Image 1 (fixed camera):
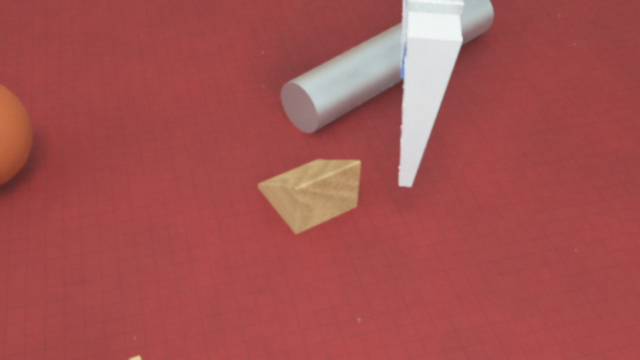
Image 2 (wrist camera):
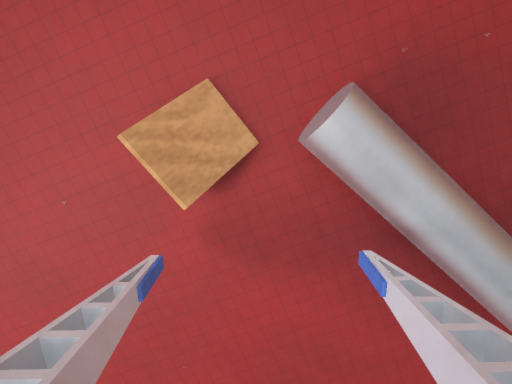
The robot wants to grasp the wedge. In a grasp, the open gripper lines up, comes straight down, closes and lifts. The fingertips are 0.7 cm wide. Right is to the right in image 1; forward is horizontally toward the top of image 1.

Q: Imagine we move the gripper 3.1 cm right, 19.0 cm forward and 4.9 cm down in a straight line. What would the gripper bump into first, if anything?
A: The solid steel rod
